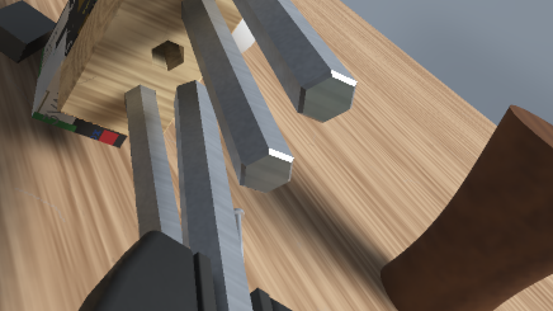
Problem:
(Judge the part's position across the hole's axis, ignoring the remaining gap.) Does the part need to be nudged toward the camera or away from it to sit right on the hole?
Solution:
Toward it
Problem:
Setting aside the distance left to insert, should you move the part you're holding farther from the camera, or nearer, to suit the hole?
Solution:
Nearer
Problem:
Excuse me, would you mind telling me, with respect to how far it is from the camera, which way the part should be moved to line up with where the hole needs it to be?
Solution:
Nearer the camera
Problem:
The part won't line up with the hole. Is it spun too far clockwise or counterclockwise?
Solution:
It's spun 9° too far clockwise.
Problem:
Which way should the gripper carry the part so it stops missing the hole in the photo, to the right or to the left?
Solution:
It should carry it to the left.
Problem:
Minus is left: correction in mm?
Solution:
-2.7 mm
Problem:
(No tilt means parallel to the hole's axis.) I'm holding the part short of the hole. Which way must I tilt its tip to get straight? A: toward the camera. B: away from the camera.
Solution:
A
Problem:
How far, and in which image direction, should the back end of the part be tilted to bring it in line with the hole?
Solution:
5° to the right
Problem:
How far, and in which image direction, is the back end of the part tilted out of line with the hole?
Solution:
5° to the left
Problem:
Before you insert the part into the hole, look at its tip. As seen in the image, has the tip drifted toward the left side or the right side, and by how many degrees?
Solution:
The right side, 5 degrees
